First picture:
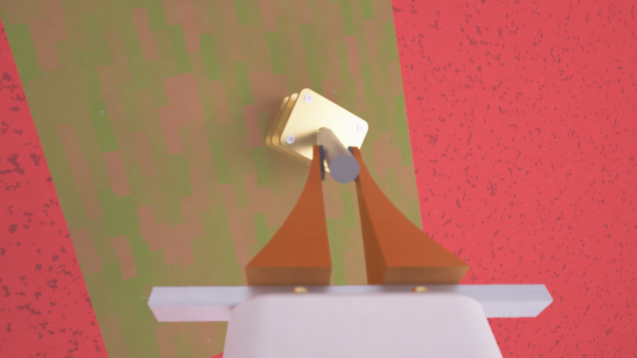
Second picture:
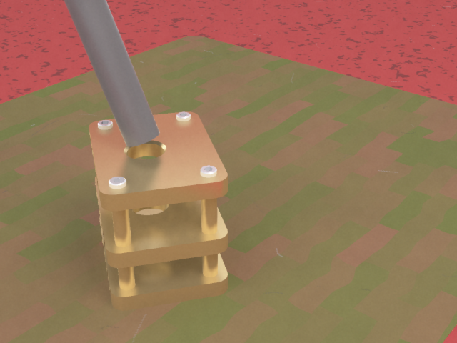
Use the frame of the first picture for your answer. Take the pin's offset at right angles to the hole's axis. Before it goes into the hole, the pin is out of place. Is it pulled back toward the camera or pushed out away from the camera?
Pulled back
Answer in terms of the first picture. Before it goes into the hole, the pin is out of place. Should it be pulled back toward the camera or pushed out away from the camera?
Pushed out
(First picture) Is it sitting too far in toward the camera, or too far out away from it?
Too far in toward the camera
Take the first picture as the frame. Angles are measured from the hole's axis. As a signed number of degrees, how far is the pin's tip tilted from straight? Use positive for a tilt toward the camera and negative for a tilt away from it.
-19.1°
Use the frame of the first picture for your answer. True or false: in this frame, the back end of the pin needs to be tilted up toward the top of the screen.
True
